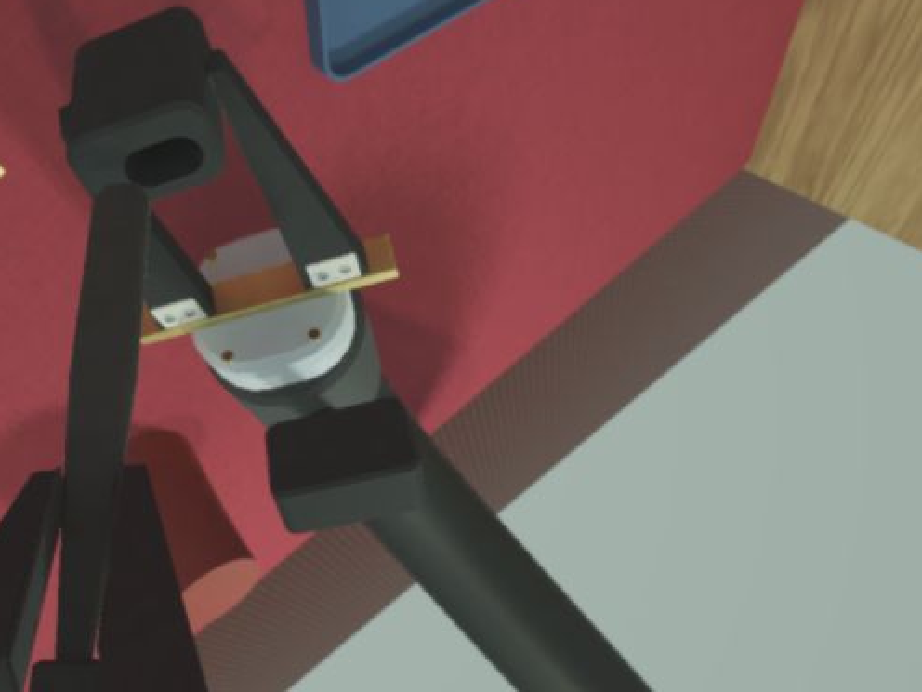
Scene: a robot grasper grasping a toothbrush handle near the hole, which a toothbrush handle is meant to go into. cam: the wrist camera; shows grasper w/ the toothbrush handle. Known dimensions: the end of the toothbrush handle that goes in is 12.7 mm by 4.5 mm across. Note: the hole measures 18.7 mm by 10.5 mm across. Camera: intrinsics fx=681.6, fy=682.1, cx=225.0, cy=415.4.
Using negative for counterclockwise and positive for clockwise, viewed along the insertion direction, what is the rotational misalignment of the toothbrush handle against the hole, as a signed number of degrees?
+16°
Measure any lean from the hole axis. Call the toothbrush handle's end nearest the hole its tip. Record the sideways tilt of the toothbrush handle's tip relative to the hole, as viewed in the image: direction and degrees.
Right, 3°
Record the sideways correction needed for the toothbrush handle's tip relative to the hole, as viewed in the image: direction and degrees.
Left, 3°
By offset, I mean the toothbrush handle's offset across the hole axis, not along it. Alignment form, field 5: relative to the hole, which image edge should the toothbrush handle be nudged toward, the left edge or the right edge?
Right edge
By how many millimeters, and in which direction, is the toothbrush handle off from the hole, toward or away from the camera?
1.4 mm away from the camera
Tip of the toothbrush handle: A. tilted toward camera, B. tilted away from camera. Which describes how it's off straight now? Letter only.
A
